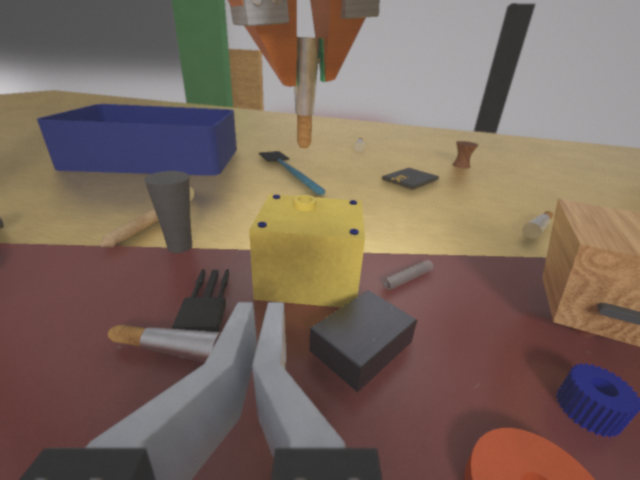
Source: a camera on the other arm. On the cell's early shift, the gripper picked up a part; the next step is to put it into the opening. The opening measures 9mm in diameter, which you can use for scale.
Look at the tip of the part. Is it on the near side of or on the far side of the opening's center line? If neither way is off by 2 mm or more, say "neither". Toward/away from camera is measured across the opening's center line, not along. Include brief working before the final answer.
Tip at (304, 147), opening at (305, 199)
Gap along the axis ≈ 29.5 mm
Pushed straight in, it lands at (302, 196)
Its miss has a component of 2.1 px to the far side
Scale that way ≈ 0.64 px/mm
Offset = 2.1 / 0.64 = 3.3 mm
Final answer: Far side
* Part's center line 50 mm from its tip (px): (305, 41)
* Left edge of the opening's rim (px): (297, 198)
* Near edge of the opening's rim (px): (304, 202)
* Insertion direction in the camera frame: [-0.05, 0.87, 0.49]
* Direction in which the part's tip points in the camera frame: [-0.04, 0.86, 0.51]
